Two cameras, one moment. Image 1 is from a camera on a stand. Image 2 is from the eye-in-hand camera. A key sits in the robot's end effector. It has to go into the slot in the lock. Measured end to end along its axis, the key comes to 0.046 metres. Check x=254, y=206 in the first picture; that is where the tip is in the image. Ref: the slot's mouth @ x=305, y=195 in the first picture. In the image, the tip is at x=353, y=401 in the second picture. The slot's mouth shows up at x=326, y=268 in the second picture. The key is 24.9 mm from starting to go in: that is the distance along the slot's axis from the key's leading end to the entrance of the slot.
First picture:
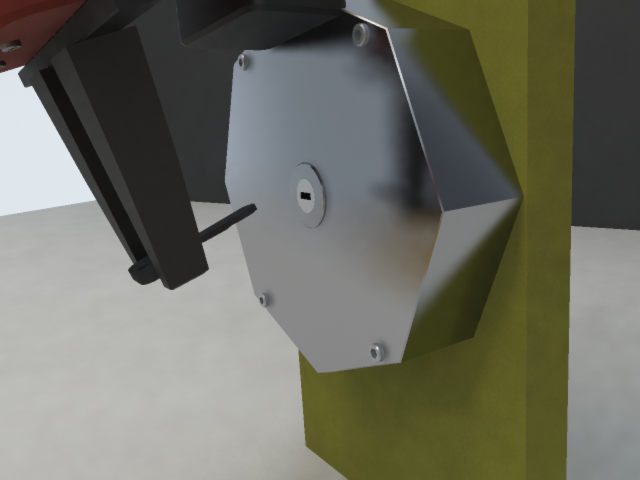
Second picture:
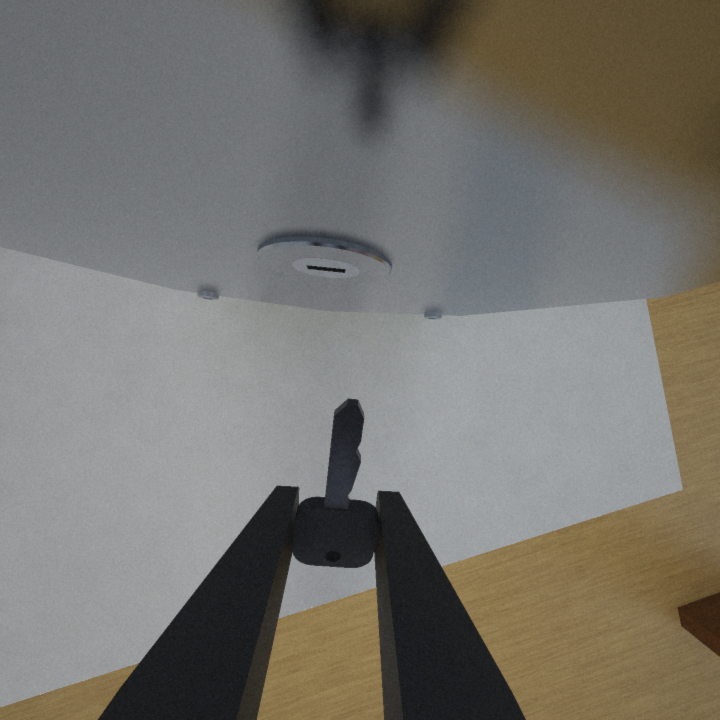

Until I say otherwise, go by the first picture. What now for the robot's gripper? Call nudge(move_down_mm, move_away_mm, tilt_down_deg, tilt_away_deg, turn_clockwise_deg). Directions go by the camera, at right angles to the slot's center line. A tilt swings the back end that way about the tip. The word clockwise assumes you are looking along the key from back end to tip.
nudge(-0.9, 6.9, -21, -5, 3)
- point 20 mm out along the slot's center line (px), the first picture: x=258, y=203
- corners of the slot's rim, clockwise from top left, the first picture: x=300, y=191, x=310, y=193, x=311, y=200, x=300, y=198
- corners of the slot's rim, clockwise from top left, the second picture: x=306, y=264, x=345, y=268, x=345, y=272, x=307, y=268
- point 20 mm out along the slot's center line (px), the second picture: x=318, y=374
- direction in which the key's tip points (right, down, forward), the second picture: [0.13, -0.92, -0.37]
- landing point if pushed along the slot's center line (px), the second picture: x=362, y=272
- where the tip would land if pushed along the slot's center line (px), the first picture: x=315, y=196
